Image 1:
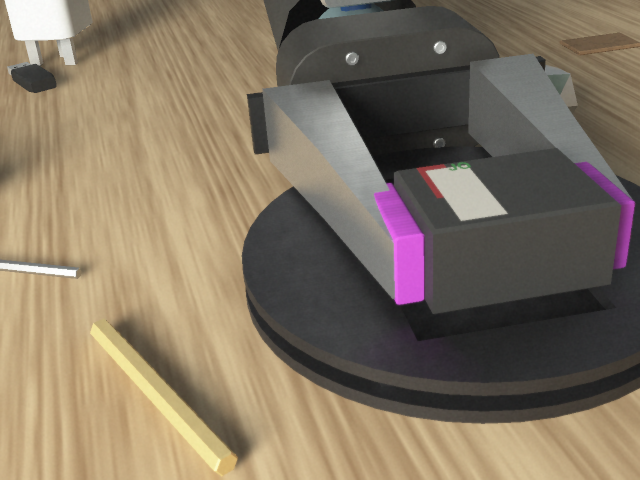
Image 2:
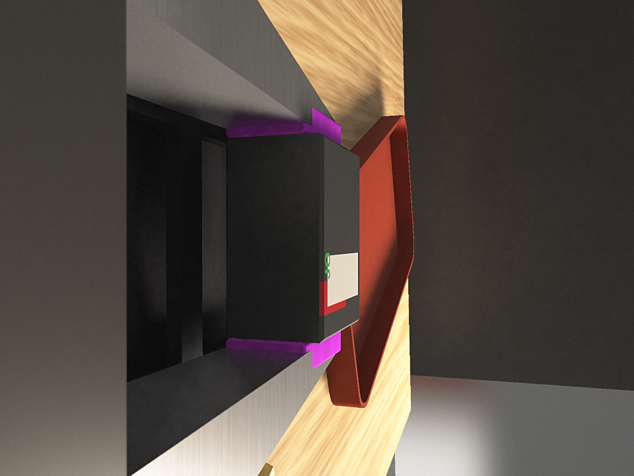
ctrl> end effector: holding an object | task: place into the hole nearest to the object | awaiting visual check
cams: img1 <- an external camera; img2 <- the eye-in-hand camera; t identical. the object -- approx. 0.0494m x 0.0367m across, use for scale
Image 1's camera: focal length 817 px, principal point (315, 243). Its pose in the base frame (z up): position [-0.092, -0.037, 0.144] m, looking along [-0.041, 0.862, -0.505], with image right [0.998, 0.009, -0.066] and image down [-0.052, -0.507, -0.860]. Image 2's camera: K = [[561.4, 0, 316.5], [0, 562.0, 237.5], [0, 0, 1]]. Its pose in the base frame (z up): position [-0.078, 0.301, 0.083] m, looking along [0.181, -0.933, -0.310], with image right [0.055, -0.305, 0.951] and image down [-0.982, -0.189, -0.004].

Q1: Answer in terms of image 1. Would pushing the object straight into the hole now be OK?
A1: Yes. It's lined up and straight, so push it straight in.
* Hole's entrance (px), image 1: (489, 281)
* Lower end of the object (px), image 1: (497, 266)
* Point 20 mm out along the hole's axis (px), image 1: (492, 220)
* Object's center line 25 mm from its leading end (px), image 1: (501, 187)
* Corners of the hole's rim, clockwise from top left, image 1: (377, 258), (549, 232), (616, 307), (417, 341)
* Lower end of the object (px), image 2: (255, 238)
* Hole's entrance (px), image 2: (240, 245)
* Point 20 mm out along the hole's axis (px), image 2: (307, 245)
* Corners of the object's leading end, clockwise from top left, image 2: (226, 142), (278, 160), (278, 315), (226, 333)
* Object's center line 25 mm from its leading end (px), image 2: (341, 238)
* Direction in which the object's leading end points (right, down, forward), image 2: [-0.95, 0.00, 0.31]
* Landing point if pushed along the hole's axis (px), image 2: (239, 238)
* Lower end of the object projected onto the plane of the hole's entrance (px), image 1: (496, 280)
